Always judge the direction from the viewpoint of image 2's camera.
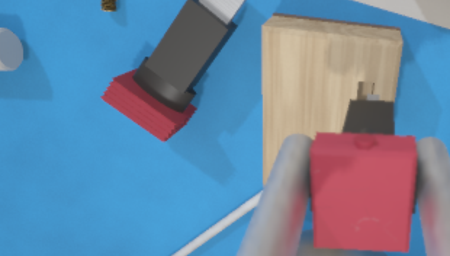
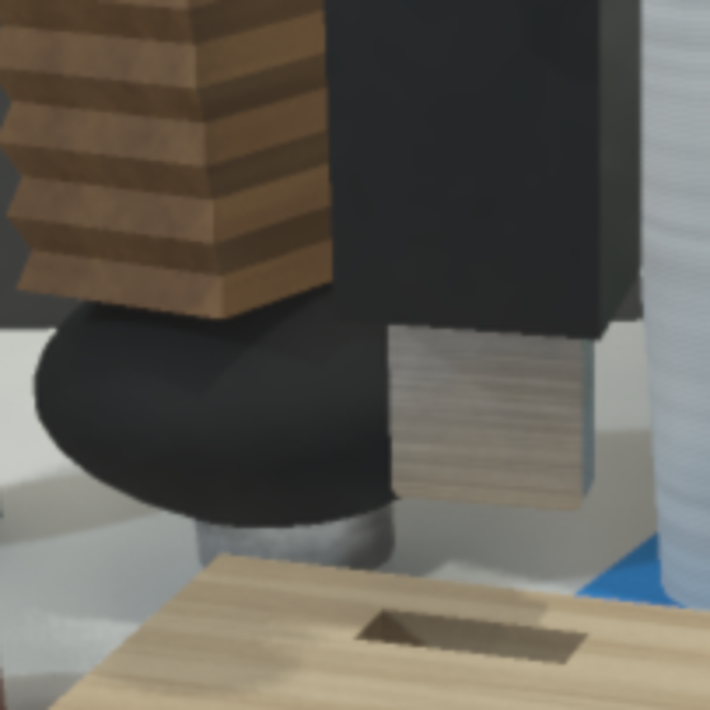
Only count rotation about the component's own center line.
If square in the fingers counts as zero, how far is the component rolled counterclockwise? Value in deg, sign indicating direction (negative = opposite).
0
